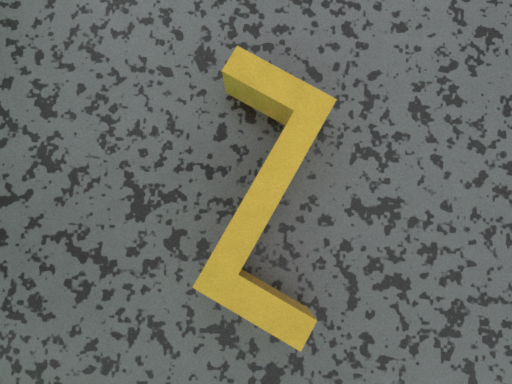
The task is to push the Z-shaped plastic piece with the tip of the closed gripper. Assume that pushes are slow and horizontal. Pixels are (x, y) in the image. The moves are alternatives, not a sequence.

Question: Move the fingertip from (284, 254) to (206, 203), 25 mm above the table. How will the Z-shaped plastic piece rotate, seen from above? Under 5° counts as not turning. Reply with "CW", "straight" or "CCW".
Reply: CW

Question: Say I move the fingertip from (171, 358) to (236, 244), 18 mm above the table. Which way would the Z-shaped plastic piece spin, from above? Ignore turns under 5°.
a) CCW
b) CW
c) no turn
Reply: c

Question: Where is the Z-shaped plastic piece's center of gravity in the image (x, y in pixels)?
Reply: (266, 193)

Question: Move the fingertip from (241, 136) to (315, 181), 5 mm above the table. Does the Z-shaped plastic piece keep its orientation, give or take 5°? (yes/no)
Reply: no

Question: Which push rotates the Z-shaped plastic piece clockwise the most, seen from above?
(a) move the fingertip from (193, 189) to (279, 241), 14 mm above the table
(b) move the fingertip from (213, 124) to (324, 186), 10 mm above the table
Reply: (b)

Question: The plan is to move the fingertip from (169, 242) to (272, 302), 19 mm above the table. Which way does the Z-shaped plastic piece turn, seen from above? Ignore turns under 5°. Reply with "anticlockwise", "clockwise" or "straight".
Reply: anticlockwise

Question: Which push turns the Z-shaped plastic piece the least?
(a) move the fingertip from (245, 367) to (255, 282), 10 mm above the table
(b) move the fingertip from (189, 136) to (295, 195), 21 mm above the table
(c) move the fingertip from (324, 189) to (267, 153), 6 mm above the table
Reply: (a)
